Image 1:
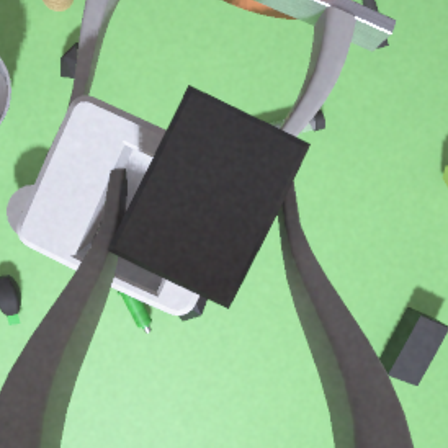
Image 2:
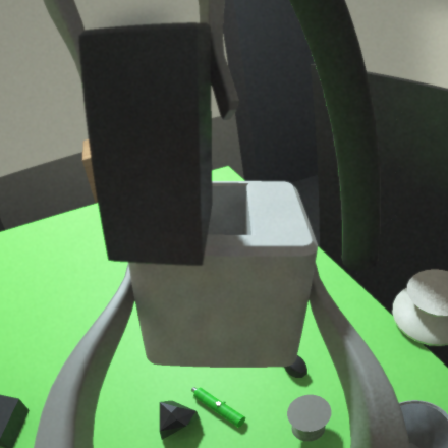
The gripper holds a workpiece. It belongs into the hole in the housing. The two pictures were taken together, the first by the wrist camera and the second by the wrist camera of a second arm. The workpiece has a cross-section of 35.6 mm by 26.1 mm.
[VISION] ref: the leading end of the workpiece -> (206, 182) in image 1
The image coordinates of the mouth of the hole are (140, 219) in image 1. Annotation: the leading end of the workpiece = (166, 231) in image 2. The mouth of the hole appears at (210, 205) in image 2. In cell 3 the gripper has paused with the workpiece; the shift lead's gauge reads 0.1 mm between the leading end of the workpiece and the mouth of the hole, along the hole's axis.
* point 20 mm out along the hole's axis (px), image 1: (132, 228)
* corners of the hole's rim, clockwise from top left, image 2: (178, 183), (246, 184), (251, 233), (165, 232)
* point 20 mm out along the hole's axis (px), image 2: (210, 150)
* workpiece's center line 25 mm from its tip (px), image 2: (160, 155)
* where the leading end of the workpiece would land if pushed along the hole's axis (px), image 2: (166, 232)
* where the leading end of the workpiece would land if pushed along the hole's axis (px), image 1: (206, 182)
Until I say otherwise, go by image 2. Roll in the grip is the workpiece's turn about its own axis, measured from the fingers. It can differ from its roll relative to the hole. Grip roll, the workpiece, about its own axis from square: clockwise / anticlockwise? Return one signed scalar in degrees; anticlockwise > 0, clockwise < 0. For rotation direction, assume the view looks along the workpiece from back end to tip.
-26
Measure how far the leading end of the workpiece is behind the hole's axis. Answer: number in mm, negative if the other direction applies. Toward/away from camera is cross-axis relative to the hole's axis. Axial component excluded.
-16
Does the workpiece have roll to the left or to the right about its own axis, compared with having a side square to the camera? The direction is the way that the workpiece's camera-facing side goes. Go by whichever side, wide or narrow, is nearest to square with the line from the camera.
left
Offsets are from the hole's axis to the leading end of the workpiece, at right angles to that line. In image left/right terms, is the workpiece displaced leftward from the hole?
Yes
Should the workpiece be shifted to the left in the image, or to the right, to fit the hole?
It should be shifted to the right.
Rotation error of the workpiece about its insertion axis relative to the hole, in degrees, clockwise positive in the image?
+2
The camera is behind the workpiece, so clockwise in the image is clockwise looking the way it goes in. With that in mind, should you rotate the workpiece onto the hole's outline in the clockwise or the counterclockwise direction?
Rotate it in the counterclockwise direction.
